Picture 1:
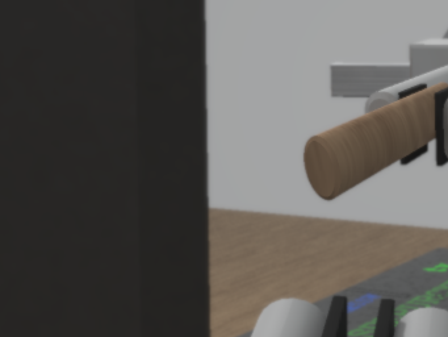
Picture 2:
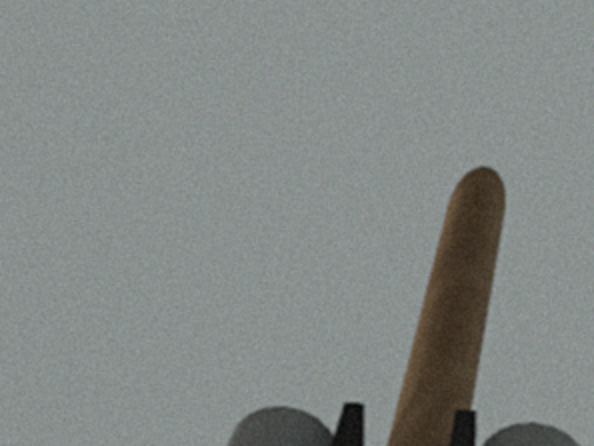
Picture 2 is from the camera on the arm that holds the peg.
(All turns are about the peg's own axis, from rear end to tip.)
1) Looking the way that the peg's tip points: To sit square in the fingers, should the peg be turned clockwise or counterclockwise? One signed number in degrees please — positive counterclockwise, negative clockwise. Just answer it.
+13.4
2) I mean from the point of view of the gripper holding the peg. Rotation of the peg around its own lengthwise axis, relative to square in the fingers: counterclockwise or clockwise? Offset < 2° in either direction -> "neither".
Clockwise
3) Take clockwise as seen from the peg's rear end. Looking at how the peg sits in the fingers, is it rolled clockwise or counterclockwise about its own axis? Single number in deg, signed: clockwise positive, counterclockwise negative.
+13.4
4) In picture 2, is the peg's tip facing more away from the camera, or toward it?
Away
